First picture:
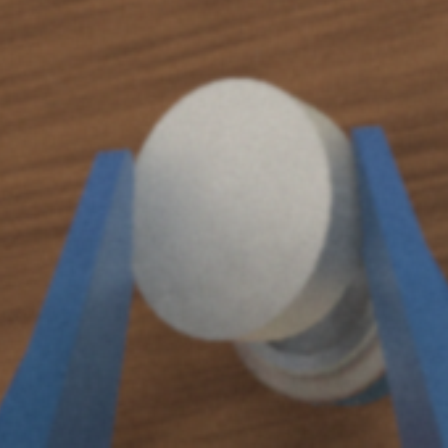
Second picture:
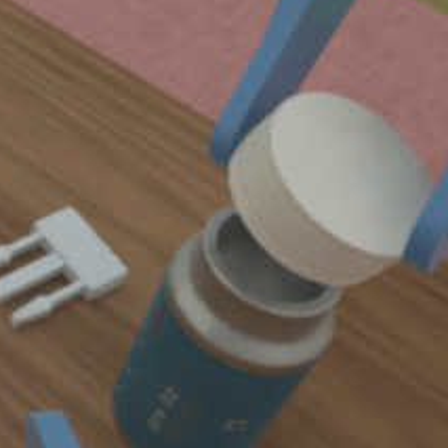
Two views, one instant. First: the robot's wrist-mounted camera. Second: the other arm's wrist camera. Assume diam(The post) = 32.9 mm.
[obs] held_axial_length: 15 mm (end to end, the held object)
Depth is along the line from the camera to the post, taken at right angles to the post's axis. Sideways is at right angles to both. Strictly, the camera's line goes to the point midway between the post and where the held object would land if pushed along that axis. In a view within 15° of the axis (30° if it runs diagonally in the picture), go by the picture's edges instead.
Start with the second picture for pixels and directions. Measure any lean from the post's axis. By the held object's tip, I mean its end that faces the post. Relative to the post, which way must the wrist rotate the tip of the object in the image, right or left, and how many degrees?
Right, 16 degrees
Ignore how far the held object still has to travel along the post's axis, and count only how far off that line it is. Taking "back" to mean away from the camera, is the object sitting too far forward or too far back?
too far forward
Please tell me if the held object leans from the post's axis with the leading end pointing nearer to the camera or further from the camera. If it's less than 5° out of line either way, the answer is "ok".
ok
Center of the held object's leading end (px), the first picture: (267, 211)
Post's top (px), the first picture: (302, 270)
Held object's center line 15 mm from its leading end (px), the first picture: (223, 199)
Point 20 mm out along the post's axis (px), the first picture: (284, 254)
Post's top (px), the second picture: (273, 254)
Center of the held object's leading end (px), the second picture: (306, 203)
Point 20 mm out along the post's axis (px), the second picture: (305, 200)
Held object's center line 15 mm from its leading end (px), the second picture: (353, 169)
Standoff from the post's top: 25 mm
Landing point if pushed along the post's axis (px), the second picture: (266, 272)
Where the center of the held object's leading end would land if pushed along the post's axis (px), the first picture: (291, 237)
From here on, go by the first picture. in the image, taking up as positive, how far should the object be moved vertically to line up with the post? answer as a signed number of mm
-6 mm
